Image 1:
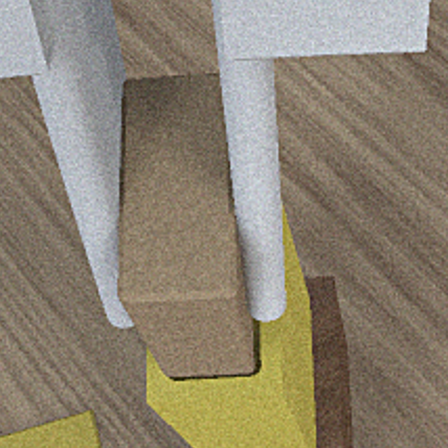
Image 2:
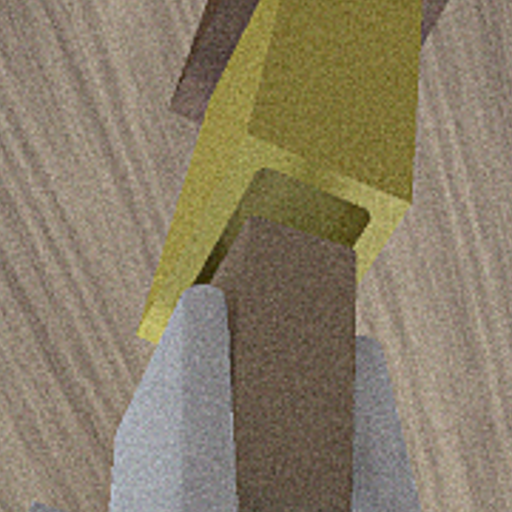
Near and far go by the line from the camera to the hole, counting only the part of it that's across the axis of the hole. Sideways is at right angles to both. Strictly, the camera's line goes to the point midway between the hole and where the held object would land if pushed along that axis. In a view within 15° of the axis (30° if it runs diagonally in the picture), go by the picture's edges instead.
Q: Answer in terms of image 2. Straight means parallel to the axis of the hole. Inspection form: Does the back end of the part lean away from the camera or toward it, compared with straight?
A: The back end leans 4.3° away from the camera.

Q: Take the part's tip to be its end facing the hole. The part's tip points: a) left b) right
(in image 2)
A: a

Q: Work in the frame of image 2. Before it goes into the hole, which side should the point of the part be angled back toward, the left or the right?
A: It should be angled back toward the right.

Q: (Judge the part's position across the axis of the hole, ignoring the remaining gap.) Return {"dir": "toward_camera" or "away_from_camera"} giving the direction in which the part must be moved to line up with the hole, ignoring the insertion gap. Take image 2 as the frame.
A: {"dir": "toward_camera"}

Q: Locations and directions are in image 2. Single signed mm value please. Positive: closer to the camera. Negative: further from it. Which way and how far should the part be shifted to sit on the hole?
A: 1.1
